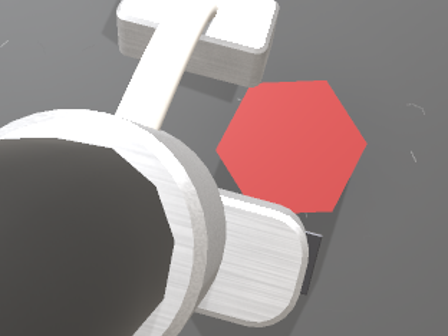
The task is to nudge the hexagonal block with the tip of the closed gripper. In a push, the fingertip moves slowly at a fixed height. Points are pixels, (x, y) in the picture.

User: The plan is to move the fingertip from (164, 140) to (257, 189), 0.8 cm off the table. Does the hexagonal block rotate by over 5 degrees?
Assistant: Yes.

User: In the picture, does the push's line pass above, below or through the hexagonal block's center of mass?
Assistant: Below it

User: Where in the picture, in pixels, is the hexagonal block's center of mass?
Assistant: (291, 147)

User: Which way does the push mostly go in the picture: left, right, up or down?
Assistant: right
